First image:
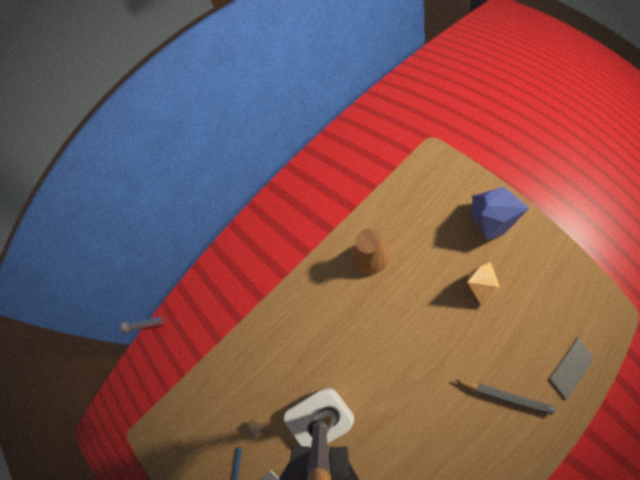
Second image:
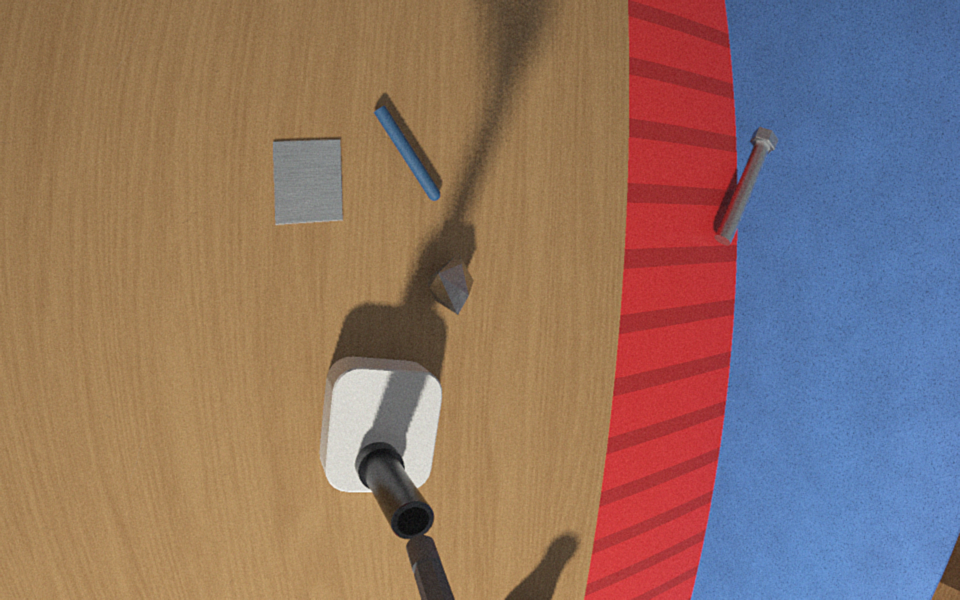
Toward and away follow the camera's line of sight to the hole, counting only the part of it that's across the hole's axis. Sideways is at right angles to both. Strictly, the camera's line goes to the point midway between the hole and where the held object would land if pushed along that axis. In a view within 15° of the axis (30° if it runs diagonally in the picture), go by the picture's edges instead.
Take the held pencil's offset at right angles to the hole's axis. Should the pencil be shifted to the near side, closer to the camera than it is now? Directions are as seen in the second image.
Yes
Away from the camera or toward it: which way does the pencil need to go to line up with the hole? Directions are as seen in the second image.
toward
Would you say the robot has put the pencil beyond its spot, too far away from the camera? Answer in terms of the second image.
Yes
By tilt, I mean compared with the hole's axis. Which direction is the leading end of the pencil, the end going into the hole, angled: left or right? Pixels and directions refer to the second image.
right
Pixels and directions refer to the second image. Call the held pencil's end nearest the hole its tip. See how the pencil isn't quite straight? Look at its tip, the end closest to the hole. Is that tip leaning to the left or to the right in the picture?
Right
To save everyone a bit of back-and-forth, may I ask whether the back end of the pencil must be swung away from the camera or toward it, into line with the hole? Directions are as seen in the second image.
Toward
